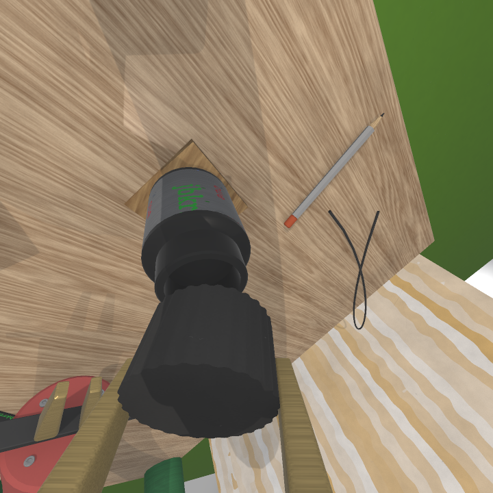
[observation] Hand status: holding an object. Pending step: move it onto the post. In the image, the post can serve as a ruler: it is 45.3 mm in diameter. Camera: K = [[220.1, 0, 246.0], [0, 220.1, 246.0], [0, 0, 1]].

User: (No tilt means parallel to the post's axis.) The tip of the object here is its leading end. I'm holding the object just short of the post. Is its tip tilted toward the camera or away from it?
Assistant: Away from the camera.
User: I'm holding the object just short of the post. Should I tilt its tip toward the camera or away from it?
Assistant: Toward the camera.
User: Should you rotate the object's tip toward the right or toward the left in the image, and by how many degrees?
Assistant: Toward the left, 16°
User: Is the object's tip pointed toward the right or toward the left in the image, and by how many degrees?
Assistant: Toward the right, 16°
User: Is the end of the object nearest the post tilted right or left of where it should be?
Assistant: right
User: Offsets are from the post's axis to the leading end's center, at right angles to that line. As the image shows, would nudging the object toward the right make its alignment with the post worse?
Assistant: Yes
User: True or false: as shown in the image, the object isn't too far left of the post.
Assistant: True
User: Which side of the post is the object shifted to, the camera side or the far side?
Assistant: The far side, 3.8 mm.
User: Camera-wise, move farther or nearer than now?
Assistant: Nearer
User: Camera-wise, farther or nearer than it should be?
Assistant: Farther
